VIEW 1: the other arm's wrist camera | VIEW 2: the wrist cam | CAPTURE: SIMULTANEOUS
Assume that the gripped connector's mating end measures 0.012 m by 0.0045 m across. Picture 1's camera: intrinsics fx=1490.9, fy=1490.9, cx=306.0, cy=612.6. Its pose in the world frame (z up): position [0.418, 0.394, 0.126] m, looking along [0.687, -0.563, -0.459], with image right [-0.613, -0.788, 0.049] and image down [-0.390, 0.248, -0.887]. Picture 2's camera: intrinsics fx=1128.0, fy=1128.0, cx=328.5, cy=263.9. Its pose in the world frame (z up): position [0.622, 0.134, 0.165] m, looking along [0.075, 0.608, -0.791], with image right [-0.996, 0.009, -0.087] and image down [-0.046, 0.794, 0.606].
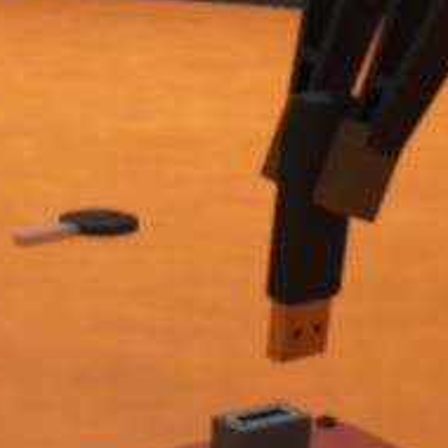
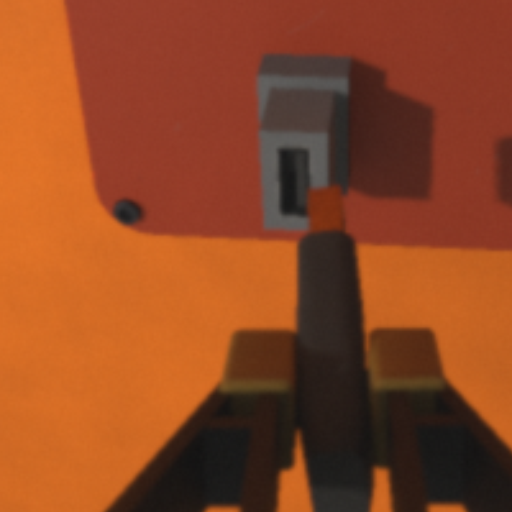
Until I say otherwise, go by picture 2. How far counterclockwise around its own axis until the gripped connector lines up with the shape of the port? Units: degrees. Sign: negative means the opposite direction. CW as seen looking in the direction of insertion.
-6
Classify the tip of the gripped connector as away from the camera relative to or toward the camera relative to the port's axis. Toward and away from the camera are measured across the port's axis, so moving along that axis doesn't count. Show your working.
Picture 2: tip at (328, 222), port at (294, 182)
Picture 1: tip at (295, 355), port at (261, 415)
Let g be the gap along the axis, d the offset away from picture 2's camera, and s the offset to the right in picture 2
s ≈ 5.8 mm
In picture 2 it looks 4.4 mm out along the axis: 0.56 g + 0.83 d - 0.03 s = 4.4
In picture 1 it looks 11.7 mm out along the axis: 0.94 g - 0.16 d - 0.3 s = 11.7
Solving: g = 13.7 mm, d = -3.7 mm
Final answer: toward
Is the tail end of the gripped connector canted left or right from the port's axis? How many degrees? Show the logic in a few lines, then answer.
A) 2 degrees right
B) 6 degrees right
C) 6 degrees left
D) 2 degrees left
Tip at (328, 222)
30 mm back along its center line: (334, 371)
If it were straight, that would be at (306, 371)
The difference has a component of 27.3 px right
At about 8.6 px/mm, that's 27.3 / 8.6 = 3.2 mm
Its tail end leans asin(3.2 / 30) = 6° that way, so its tip points left
Final answer: B
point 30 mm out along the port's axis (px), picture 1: (267, 264)
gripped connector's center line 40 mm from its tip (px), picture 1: (320, 144)
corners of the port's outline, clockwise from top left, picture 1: (229, 417), (279, 406), (293, 413), (243, 424)
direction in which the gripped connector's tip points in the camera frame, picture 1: [-0.11, 0.84, 0.53]
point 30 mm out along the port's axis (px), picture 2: (268, 311)
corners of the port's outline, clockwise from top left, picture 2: (276, 146), (309, 147), (311, 217), (279, 215)
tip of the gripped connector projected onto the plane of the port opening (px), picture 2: (337, 168)
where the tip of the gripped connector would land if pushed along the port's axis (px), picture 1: (292, 422)
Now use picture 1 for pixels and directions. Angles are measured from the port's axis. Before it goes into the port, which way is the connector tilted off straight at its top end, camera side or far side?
Camera side
